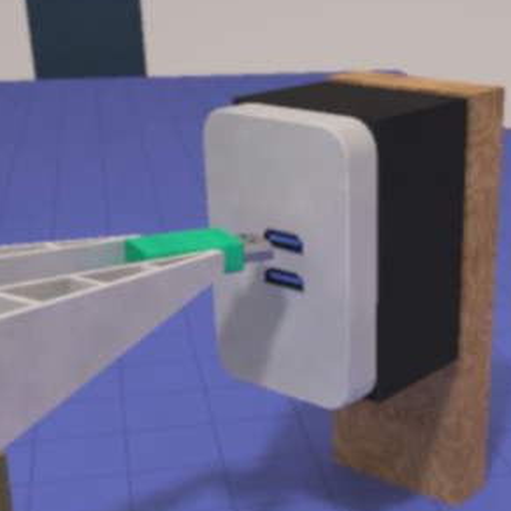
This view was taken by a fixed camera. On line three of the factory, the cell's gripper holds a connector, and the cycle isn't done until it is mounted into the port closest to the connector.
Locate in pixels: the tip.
[262, 244]
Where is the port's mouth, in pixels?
[282, 240]
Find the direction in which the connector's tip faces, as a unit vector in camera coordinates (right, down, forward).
[0.85, -0.19, 0.50]
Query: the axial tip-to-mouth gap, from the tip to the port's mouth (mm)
8 mm
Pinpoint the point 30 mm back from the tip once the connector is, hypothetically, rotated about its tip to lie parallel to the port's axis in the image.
[181, 272]
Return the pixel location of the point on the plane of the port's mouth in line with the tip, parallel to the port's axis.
[282, 238]
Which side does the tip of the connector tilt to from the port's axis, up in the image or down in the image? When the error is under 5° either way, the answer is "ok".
down
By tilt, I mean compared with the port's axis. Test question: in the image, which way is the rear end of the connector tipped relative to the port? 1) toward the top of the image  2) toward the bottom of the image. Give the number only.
1
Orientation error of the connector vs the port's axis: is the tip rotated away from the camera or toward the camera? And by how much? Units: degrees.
toward, 19°
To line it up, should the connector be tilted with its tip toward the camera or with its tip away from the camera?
Tilt it 19° with its tip away from the camera.
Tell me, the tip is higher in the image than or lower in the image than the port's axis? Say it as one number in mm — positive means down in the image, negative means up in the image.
-1
